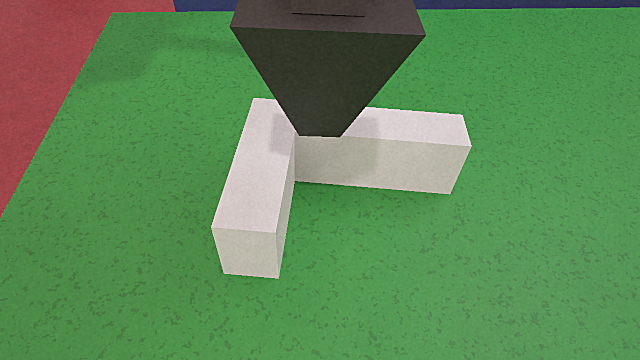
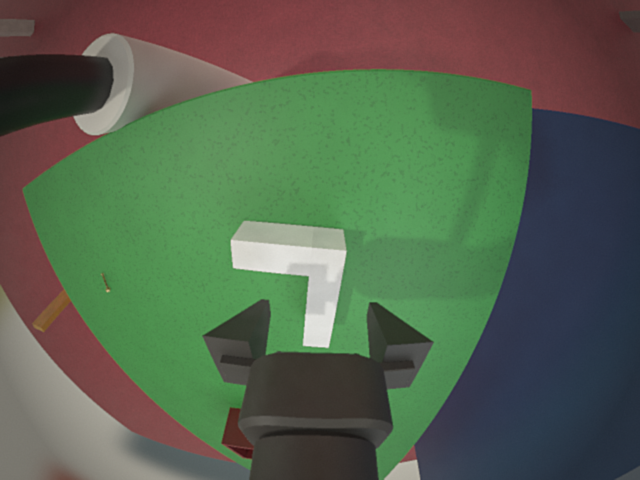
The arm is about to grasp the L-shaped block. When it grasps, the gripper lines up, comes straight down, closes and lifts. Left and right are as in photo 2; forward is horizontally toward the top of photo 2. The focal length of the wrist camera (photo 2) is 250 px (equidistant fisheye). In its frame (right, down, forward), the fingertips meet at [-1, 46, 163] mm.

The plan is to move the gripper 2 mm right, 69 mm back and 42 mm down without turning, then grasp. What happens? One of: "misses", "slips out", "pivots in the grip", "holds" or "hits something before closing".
holds
